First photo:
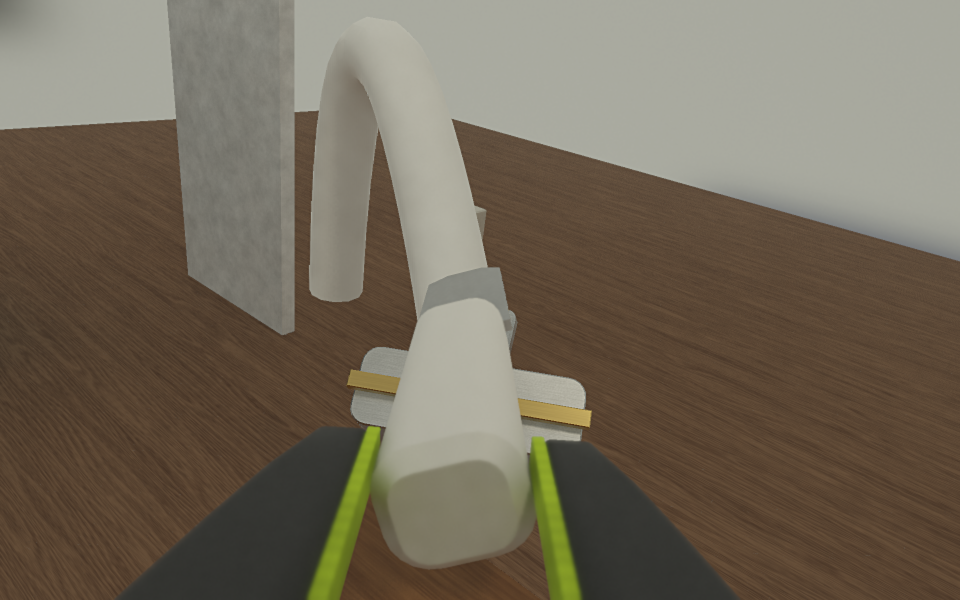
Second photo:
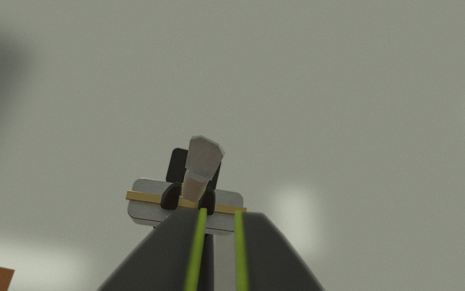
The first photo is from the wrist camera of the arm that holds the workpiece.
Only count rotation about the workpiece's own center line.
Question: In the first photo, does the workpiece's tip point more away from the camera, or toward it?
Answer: away

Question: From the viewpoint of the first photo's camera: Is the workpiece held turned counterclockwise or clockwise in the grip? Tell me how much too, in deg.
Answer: counterclockwise, 18.1°
